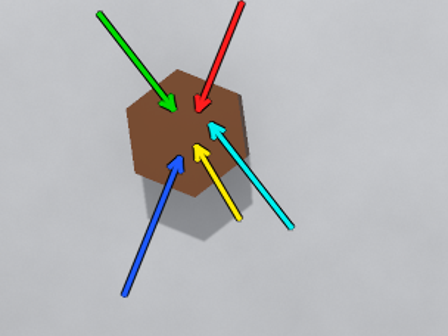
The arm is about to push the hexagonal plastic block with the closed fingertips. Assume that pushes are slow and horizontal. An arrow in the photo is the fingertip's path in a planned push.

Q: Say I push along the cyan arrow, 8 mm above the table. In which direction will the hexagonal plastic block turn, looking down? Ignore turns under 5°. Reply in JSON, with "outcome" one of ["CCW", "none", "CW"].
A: {"outcome": "CCW"}
